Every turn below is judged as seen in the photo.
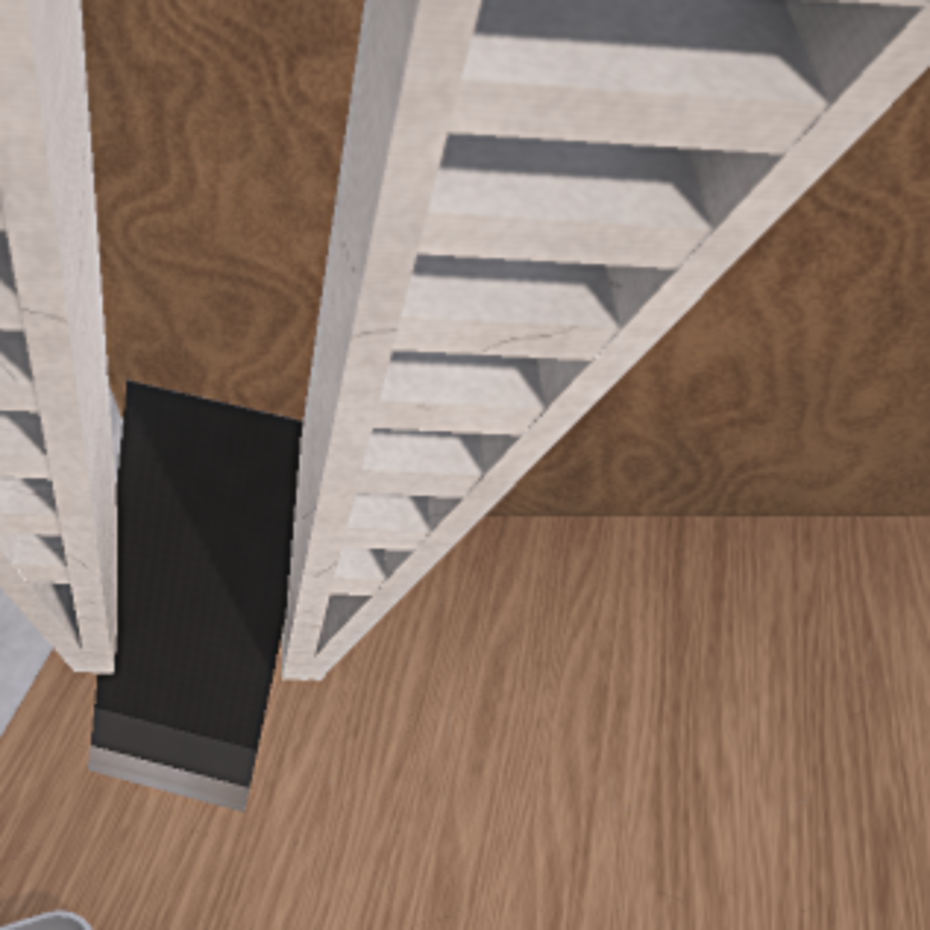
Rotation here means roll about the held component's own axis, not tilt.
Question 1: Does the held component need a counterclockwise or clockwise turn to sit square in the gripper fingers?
Counterclockwise
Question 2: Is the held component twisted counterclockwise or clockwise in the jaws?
Clockwise
